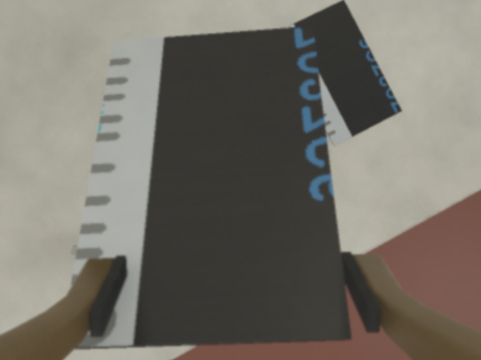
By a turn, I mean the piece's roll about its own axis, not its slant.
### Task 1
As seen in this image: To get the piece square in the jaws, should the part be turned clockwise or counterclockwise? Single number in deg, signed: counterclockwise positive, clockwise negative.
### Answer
-5
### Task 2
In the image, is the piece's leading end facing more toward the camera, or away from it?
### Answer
away
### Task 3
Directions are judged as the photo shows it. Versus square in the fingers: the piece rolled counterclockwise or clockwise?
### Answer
counterclockwise
